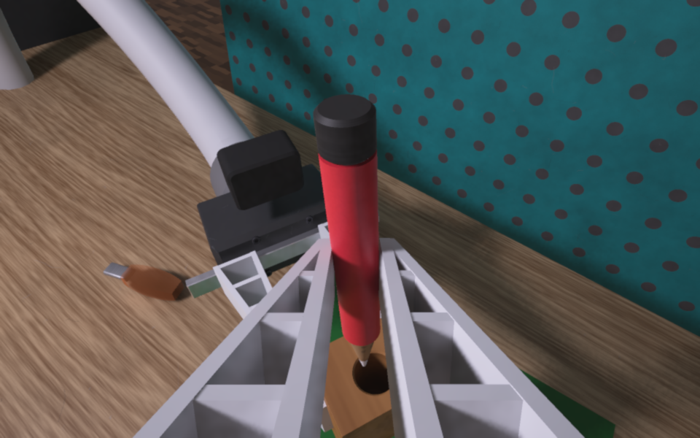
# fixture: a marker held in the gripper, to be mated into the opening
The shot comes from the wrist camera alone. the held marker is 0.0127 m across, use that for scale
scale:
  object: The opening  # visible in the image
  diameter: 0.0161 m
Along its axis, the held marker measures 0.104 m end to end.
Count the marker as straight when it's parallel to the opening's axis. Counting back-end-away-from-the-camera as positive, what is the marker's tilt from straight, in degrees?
7 degrees

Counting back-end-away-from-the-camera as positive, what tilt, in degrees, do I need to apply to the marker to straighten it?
-7 degrees

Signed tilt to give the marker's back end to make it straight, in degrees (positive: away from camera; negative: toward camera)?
-7°

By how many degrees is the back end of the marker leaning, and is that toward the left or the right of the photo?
2°, toward the left.

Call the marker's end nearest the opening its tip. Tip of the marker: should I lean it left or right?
Left.

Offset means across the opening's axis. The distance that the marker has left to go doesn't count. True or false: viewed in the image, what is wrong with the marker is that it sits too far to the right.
False

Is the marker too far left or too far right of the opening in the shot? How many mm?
Left, 4.2 mm
